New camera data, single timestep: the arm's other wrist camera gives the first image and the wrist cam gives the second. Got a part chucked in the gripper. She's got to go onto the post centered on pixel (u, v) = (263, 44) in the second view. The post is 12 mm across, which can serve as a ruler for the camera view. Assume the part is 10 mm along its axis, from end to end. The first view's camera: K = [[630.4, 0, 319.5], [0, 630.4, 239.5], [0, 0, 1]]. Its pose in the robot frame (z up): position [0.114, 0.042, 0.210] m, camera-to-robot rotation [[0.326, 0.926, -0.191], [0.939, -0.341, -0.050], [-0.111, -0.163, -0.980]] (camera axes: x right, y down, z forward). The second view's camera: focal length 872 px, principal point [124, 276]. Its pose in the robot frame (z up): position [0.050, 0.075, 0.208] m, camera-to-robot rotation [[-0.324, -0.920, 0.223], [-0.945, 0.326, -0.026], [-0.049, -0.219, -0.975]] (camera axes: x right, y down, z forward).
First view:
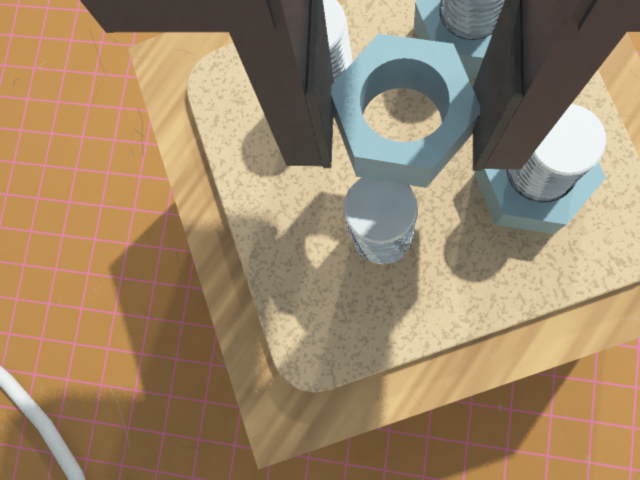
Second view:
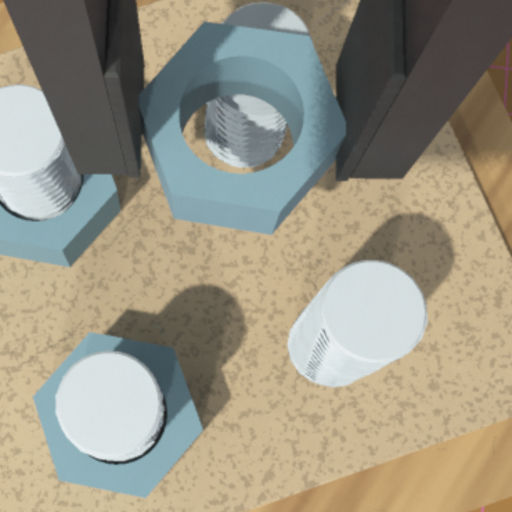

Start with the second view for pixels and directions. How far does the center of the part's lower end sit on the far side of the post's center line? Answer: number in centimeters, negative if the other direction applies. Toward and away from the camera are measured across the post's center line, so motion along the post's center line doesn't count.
-1.35
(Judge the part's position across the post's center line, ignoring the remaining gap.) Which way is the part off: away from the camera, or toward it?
toward
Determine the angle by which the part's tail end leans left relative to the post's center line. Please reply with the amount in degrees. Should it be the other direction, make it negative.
1
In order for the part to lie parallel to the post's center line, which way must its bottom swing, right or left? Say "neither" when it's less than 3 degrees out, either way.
neither
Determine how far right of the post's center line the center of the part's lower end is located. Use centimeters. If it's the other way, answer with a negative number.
-0.05
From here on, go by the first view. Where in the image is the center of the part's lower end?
[401, 125]
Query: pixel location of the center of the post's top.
[380, 206]
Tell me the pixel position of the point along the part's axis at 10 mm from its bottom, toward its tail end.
[404, 100]
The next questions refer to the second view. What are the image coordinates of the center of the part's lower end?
[236, 147]
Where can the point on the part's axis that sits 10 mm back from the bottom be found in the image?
[241, 114]
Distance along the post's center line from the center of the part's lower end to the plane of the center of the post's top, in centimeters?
0.06 cm
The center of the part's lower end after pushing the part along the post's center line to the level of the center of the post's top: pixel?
[236, 149]
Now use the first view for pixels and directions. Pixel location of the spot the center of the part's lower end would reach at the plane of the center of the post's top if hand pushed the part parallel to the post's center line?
[401, 126]
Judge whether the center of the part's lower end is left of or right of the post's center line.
Right
